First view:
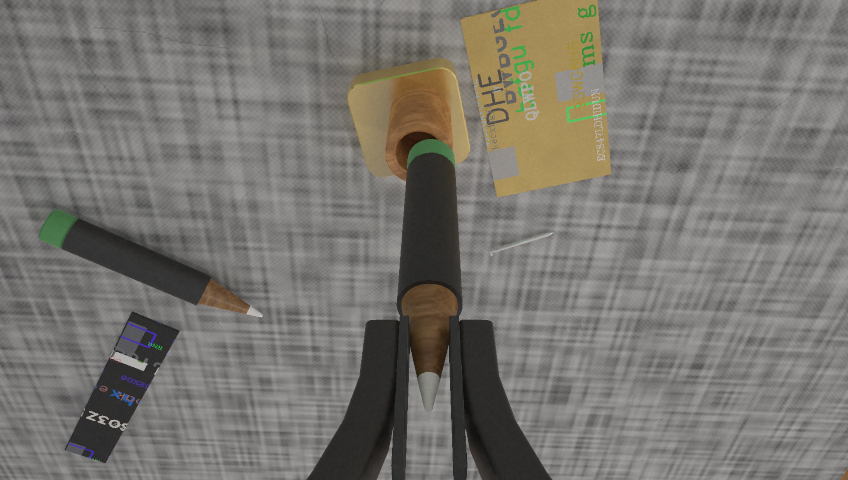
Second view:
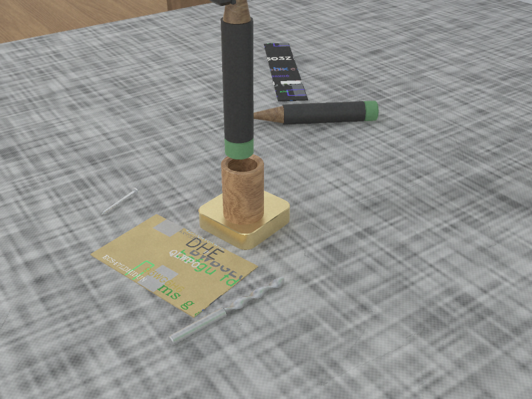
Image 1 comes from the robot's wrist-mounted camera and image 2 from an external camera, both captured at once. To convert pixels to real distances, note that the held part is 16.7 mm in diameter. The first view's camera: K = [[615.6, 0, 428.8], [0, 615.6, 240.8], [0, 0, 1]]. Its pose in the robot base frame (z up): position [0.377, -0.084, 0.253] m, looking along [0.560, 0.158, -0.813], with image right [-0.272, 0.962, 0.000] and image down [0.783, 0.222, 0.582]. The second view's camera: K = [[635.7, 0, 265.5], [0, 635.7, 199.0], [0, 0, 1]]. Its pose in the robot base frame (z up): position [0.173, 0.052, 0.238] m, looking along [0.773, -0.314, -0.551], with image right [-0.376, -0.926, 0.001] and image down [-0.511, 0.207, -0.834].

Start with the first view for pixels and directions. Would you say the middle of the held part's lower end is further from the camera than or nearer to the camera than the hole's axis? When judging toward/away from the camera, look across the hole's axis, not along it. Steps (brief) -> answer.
The first view: leading end at (431, 159), hole at (419, 154)
The second view: leading end at (239, 153), hole at (242, 163)
Let g be the gap along the axis, d the offset away from the first view's camera, and s the offset to the right in the first view
s ≈ 4.4 mm
In the first view it looks 1.4 mm out along the axis: 0.46 g + 0.89 d - 0.02 s = 1.4
In the second view it looks 5.6 mm out along the axis: 0.86 g + 0.41 d - 0.29 s = 5.6
Solving: g = 9.6 mm, d = -3.3 mm
Final answer: nearer
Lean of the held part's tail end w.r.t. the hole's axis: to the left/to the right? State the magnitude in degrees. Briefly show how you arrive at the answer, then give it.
Leading end at (431, 159)
50 mm back along its center line: (430, 240)
If it were straight, that would be at (431, 240)
The difference has a component of 1.3 px to the left
At about 3.45 px/mm, that's 1.3 / 3.45 = 0.4 mm
Its tail end leans asin(0.4 / 50) = 0° that way
Final answer: 0°
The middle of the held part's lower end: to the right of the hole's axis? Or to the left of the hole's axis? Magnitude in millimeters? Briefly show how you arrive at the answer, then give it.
Leading end at (431, 159), hole at (419, 154)
Gap along the axis ≈ 9.5 mm
Pushed straight in, it lands at (431, 146)
Its miss has a component of 11.8 px to the right
Scale that way ≈ 2.7 px/mm
Offset = 11.8 / 2.7 = 4.4 mm
Final answer: right, 4.4 mm
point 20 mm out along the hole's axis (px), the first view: (418, 181)
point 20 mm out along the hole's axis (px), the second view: (241, 133)
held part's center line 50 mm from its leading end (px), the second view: (237, 71)
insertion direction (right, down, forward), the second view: [0.00, 0.83, 0.55]
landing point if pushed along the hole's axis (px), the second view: (239, 167)
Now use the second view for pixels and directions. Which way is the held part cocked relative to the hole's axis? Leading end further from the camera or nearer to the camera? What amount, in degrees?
0°
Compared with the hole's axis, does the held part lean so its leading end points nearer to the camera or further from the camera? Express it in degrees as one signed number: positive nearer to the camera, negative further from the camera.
0
